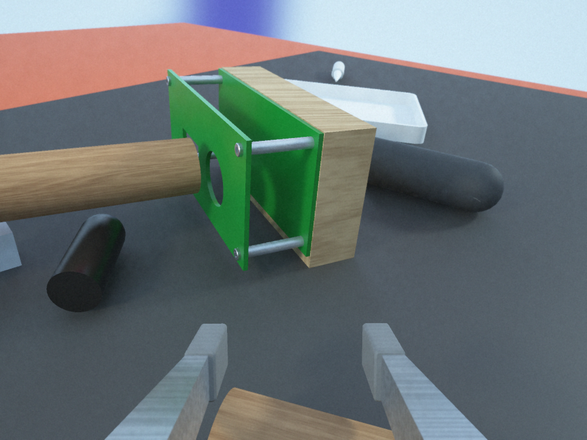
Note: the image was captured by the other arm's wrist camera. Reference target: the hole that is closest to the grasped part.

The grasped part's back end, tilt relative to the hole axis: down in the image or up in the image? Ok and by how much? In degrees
0°
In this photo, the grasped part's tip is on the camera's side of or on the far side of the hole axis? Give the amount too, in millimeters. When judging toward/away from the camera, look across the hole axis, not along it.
far side, 6.1 mm
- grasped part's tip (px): (192, 165)
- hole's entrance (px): (214, 179)
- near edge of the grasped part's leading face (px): (199, 164)
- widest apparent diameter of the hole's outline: 56 px
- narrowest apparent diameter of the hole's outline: 16 px
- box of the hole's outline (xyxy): [205, 150, 223, 206]
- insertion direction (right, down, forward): [0.89, -0.17, 0.42]
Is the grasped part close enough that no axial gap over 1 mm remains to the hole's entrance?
no
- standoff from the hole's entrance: 7.8 mm
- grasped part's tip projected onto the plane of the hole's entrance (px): (208, 163)
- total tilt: 1°
